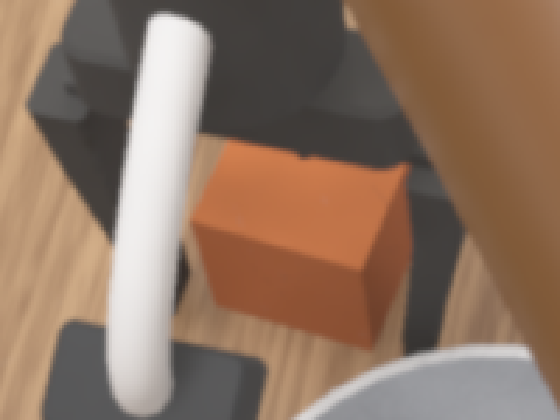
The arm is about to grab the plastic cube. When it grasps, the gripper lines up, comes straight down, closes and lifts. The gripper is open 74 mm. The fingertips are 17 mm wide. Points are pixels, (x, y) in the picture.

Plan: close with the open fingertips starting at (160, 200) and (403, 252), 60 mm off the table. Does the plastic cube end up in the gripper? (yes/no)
no
